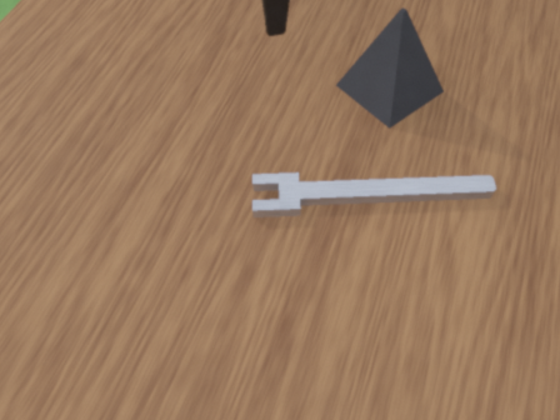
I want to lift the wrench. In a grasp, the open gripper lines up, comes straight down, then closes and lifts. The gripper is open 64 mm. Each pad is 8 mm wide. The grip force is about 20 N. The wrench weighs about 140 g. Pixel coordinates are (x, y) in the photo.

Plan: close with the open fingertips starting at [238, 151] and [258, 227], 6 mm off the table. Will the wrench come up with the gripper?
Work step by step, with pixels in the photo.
Way in: clear.
The fingers overlap it by 2 mm from their tips.
They meet a corner or a slope.
That's too steep for friction to hold.
Answer: No.
